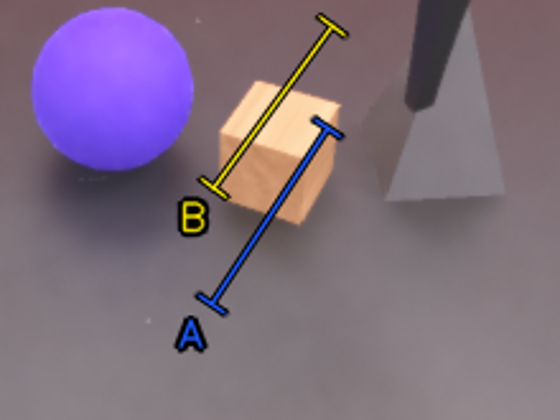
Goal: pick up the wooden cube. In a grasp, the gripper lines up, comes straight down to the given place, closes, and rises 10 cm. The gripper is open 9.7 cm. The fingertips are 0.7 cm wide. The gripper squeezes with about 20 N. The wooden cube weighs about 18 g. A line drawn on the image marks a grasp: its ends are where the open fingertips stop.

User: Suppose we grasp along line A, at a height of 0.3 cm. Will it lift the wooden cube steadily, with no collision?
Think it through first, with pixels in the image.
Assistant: Open fingertips: [211, 304] and [327, 128]
Way in: clear.
The fingers overlap it by 2.8 cm from their tips.
Width at the pads: 3.1 cm
Once gripped, the pads press on it about 5° from head-on.
Weight: about 18 g
Center of mass: [278, 151], 0.6 cm horizontally from the middle of where it's gripped
The pads can hold that.
Answer: Yes.
